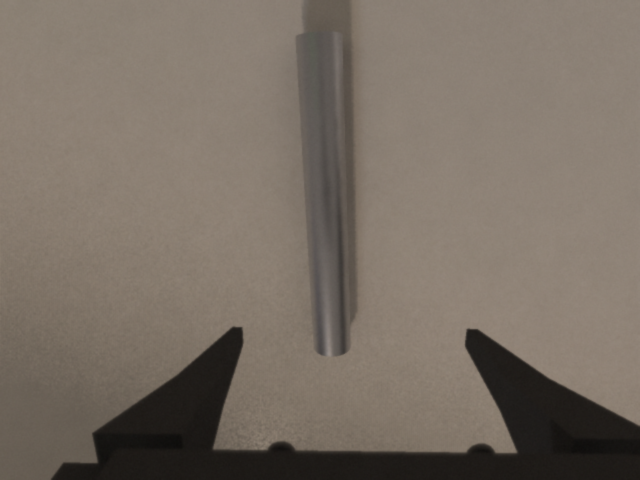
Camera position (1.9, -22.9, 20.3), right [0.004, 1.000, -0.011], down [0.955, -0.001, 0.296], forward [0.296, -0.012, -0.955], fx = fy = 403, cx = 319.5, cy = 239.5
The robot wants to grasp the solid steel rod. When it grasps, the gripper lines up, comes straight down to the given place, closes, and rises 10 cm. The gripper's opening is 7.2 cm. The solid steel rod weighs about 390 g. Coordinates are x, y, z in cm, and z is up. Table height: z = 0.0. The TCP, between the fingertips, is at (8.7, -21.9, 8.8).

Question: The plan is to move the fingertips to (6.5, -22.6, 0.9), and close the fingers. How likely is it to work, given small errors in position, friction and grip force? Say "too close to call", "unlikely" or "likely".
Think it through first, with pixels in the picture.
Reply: Open fingertips: (257, 212) and (403, 213)
Their height above the table: 0.9 cm
Way in: clear.
The fingers overlap it by 1.1 cm from their tips.
Width at the pads: 2.0 cm
Once gripped, the pads press on it head-on.
Weight: about 390 g
Center of mass: (326, 208), 0.3 cm horizontally from the middle of where it's gripped
The pads can hold that.
Answer: likely
